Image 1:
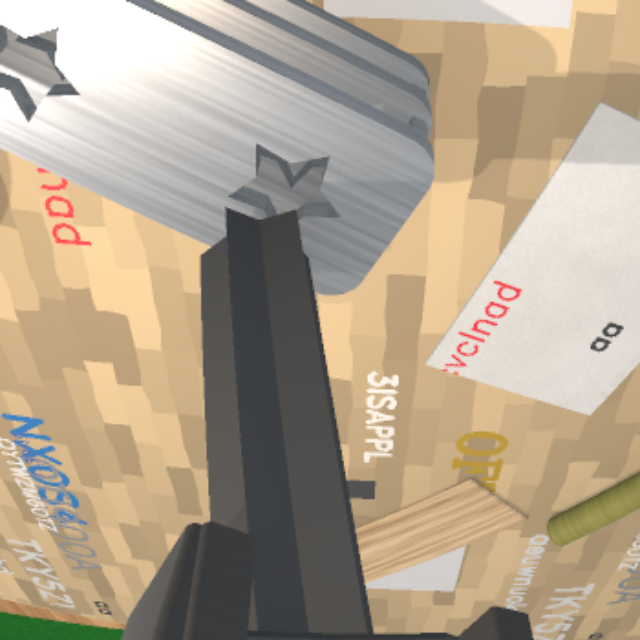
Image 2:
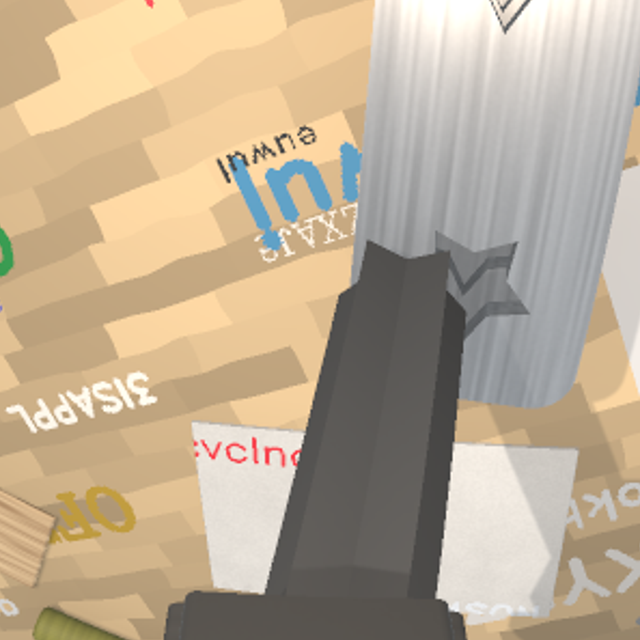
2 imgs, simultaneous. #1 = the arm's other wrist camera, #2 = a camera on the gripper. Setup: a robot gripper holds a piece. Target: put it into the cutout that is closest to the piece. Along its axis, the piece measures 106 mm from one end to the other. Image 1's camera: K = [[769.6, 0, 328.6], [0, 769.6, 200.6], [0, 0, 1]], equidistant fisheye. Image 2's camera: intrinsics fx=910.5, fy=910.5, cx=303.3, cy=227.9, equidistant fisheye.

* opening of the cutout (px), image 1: (286, 191)
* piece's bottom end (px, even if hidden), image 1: (256, 239)
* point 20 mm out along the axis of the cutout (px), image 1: (269, 265)
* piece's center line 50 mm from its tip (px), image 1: (283, 495)
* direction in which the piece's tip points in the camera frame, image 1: [-0.14, -0.65, 0.75]
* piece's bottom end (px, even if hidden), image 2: (405, 282)
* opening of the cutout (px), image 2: (468, 286)
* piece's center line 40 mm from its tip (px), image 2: (366, 504)
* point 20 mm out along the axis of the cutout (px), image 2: (464, 355)
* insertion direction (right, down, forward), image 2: [0.19, -0.40, 0.89]
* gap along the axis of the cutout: 0.3 cm
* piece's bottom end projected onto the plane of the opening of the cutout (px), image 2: (407, 272)
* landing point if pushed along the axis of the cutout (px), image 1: (259, 228)
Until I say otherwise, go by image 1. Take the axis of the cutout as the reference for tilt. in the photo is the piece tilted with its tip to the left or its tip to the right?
left
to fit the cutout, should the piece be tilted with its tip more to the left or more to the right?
right
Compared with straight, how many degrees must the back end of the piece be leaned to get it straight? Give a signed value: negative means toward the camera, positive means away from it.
-2.8°
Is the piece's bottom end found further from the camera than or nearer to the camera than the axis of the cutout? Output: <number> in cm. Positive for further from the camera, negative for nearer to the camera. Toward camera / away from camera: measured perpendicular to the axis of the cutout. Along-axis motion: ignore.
+0.9
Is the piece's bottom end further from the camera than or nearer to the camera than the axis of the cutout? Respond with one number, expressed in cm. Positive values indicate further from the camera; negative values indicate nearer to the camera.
+0.9
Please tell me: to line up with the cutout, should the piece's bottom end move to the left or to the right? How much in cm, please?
right, 0.3 cm
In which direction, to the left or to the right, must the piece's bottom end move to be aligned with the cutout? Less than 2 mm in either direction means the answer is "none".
right
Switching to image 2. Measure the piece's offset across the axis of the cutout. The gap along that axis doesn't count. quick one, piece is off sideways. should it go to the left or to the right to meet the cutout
to the right
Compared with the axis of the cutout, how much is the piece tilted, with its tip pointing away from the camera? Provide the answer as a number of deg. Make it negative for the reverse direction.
-14.1
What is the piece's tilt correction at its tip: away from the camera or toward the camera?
The tip needs 14.1° away from the camera.
